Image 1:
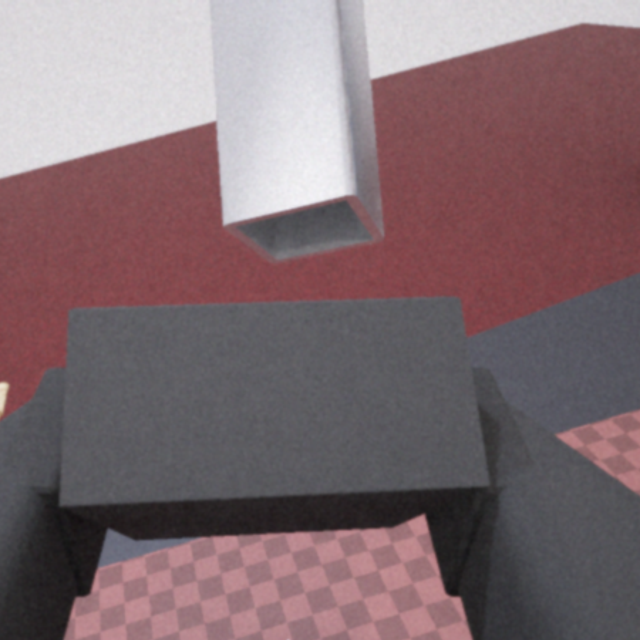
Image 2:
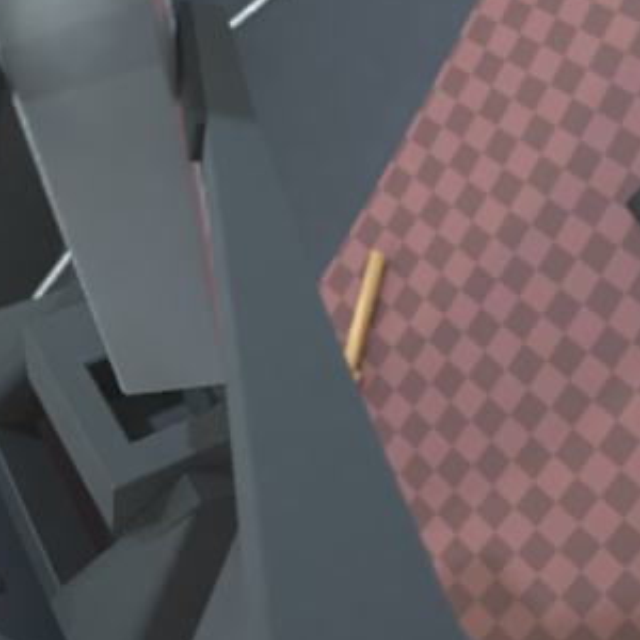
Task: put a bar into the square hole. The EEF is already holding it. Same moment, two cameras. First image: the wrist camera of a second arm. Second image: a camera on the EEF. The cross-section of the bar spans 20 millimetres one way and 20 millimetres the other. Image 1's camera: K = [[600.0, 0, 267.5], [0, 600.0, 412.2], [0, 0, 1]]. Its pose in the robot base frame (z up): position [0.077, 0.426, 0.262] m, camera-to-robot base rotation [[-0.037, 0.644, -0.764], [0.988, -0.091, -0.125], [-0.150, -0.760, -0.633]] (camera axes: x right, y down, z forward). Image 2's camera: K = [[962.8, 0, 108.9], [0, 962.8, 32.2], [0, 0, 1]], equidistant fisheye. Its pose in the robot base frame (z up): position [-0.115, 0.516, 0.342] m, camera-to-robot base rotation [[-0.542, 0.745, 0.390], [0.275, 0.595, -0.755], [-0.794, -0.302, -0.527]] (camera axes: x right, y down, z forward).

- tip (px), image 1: (307,233)
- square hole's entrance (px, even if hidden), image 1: (288,359)
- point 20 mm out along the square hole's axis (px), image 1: (280,235)
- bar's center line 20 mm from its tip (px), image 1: (298,109)
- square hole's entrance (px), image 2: (153,383)
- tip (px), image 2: (173,342)
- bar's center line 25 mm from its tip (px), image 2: (154,270)
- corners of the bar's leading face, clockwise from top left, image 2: (118,303), (221,291), (231,382), (121,395)
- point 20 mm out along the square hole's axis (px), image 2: (158,329)
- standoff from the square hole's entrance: 21 mm
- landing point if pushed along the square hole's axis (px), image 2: (167,397)
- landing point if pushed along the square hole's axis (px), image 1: (318,360)

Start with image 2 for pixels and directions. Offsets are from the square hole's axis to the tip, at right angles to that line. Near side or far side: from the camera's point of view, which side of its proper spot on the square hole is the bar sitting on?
Near side

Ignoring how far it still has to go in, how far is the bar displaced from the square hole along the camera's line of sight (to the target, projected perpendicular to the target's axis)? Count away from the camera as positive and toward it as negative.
-3 mm

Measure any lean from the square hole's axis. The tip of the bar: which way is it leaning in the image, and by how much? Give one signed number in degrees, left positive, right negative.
-10°

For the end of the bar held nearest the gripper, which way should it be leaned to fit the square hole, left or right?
right

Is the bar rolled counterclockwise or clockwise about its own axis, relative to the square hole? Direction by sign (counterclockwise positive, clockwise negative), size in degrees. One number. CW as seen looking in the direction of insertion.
-25

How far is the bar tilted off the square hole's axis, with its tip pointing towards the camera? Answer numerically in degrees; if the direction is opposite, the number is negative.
-5

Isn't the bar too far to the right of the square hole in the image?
Yes
